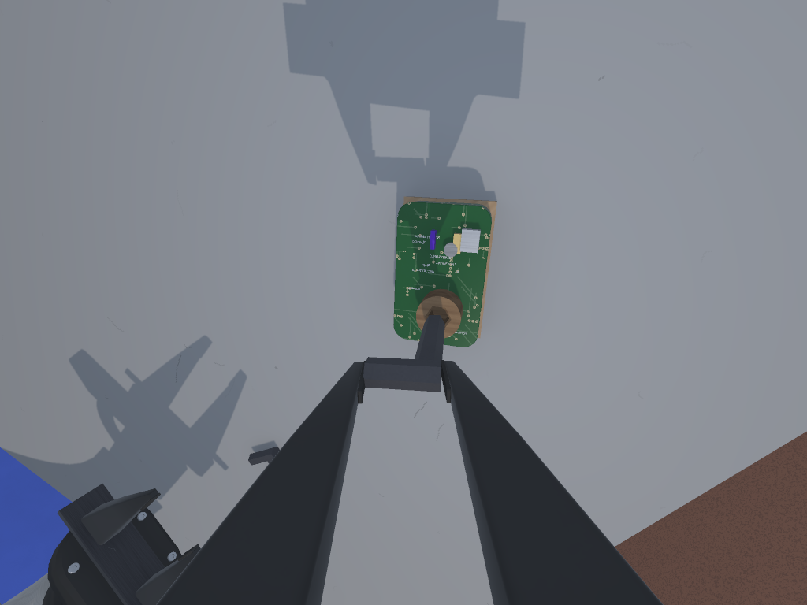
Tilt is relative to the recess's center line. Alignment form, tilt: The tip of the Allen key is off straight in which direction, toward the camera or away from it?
The tip is off straight by 6° away from the camera.
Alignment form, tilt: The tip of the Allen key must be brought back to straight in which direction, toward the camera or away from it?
The tip must be brought back 6° toward the camera.
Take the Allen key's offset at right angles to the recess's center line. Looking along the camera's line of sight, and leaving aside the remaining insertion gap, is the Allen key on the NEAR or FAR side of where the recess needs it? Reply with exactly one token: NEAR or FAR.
FAR
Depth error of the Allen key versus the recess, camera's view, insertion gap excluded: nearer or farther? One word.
farther
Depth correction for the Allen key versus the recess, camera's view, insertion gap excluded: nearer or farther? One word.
nearer
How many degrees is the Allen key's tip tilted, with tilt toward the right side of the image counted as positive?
-4°
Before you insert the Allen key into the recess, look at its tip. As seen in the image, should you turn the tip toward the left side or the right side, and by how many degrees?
The right side, 4 degrees
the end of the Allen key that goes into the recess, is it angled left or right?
left
